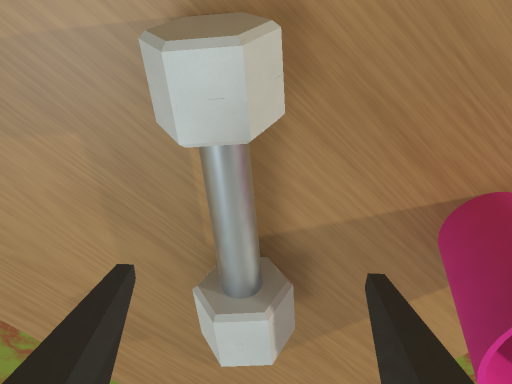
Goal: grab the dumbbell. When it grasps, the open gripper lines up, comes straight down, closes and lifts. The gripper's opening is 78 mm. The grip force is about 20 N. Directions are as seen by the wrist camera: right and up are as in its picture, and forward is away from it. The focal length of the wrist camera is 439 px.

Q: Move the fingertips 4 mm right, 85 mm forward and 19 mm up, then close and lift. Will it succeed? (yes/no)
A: yes

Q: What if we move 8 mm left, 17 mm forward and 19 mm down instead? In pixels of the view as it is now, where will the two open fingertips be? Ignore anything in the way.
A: (124, 313) and (332, 320)

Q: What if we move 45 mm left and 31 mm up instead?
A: (0, 179) and (232, 187)

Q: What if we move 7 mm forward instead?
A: (140, 267) and (361, 276)

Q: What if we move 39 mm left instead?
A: (20, 271) and (251, 279)

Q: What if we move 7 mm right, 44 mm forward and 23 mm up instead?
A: (179, 200) and (357, 207)

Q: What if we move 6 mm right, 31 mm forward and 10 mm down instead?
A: (170, 282) and (362, 289)

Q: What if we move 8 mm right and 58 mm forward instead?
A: (187, 248) and (353, 255)

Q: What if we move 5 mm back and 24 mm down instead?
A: (130, 348) and (370, 356)
